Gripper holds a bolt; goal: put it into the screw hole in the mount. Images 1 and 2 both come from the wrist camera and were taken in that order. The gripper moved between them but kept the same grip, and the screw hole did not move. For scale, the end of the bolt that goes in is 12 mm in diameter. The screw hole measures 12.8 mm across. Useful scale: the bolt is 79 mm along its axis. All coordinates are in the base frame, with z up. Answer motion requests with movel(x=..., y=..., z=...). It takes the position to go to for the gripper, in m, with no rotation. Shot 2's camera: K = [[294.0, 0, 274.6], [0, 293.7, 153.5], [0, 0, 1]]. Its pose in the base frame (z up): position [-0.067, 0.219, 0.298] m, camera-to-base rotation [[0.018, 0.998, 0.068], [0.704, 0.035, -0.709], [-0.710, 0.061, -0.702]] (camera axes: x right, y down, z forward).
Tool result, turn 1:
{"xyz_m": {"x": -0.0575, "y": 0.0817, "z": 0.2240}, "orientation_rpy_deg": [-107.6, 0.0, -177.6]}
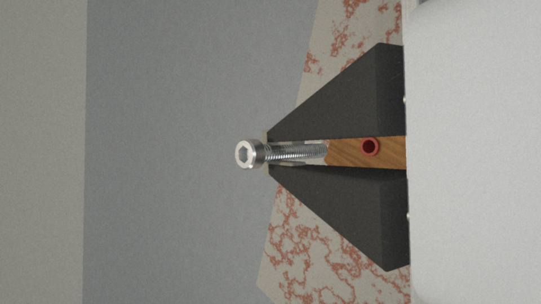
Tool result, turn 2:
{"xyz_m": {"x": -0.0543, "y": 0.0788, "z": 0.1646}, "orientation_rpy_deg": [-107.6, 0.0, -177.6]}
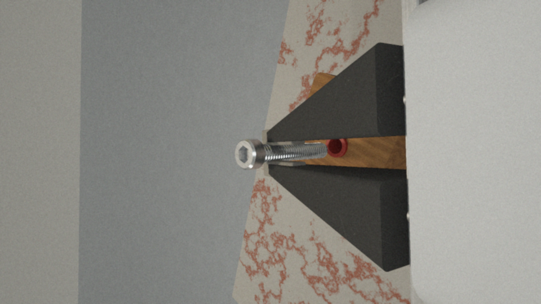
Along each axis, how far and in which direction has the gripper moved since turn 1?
{"x": 0.0032, "y": -0.0029, "z": -0.0594}
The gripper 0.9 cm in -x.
movel(x=-0.0633, y=0.0788, z=0.1646)
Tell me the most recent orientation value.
[-107.6, 0.0, -177.6]
